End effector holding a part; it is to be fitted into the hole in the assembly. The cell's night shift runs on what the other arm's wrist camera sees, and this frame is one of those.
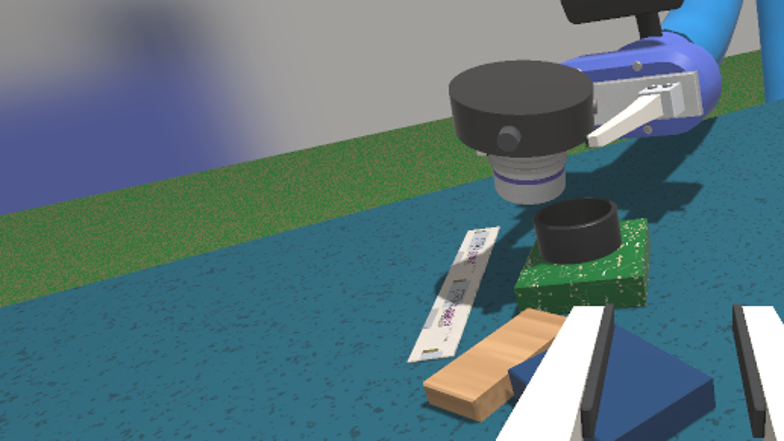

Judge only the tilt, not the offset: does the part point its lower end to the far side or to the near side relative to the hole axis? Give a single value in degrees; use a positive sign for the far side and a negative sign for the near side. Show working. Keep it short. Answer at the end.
If it were straight, the part would be seen about 73° from end-on
It's seen about 60° from end-on
Its upper end leans 73 - 60 = 13° to the near side, so its lower end points to the far side
=> +13

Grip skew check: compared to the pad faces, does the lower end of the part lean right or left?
left

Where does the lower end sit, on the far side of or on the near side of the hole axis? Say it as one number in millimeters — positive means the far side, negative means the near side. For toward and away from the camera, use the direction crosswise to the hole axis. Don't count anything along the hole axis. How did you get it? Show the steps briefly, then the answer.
Lower end at (530, 187), hole at (575, 212)
Gap along the axis ≈ 8.6 mm
Pushed straight in, it lands at (534, 204)
Its miss has a component of 13.9 px to the far side
Scale that way ≈ 0.75 px/mm
Offset = 13.9 / 0.75 = 18.5 mm
=> +18.5

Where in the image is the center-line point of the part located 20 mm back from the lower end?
(527, 146)

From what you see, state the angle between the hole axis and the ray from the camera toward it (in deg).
70

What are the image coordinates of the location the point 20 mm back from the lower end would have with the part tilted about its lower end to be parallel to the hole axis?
(521, 144)
